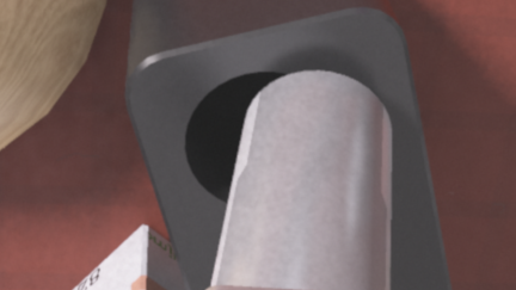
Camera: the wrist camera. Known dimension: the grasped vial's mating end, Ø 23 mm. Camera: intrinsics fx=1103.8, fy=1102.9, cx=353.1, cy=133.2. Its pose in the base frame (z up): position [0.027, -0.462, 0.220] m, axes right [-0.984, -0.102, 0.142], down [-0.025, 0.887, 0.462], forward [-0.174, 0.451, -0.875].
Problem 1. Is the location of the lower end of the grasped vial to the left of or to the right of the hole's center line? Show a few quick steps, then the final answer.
Tip at [318, 129], hole at [263, 142]
Gap along the axis ≈ 2.4 mm
Pushed straight in, it lands at [316, 122]
Its miss has a component of 55.8 px to the right
Scale that way ≈ 6.32 px/mm
Offset = 55.8 / 6.32 = 8.8 mm
So: Right
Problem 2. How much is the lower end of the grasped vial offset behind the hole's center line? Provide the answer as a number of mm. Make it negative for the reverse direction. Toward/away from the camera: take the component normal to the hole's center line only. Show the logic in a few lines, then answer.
Tip at [318, 129], hole at [263, 142]
Gap along the axis ≈ 2.4 mm
Pushed straight in, it lands at [316, 122]
Its miss has a component of 9.3 px toward the viewer
Scale that way ≈ 5.56 px/mm
Offset = 9.3 / 5.56 = 1.7 mm
So: -1.7
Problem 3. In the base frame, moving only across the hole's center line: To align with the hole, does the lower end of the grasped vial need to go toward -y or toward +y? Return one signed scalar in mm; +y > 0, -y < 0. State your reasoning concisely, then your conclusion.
Move to the right ≈ -8.8 mm, along [-0.97, -0.25, 0.00]
Move away from the viewer ≈ 1.7 mm, along [-0.25, 0.97, 0.00]
y: -8.8 × -0.25 + 1.7 × 0.97 = 3.8 mm
So: 3.8
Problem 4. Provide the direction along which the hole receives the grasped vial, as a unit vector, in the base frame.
[0.00, 0.00, -1.00]
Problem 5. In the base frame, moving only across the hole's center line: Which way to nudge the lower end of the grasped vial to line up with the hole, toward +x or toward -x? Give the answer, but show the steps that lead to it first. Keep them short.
Move to the right ≈ -8.8 mm, along [-0.97, -0.25, 0.00]
Move away from the viewer ≈ 1.7 mm, along [-0.25, 0.97, 0.00]
x: -8.8 × -0.97 + 1.7 × -0.25 = 8.1 mm
So: +x
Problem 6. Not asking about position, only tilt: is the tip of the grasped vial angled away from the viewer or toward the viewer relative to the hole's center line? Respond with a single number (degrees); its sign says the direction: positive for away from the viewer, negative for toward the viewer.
-6
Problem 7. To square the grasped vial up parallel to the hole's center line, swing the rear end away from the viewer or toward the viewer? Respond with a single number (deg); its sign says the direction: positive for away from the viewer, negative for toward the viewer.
-6
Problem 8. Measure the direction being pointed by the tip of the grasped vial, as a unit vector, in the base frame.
[-0.16, -0.14, -0.98]
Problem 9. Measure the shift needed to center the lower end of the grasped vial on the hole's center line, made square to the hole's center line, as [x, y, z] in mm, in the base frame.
[8.1, 3.8, 0.0]
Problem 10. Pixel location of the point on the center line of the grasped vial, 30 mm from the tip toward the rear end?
[304, 256]
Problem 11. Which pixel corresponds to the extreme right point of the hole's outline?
[340, 127]
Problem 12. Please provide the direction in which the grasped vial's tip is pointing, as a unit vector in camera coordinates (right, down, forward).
[0.04, -0.57, 0.82]
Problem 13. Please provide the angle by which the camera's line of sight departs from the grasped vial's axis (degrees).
35°
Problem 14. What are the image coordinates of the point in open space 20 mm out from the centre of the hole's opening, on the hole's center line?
[273, 208]
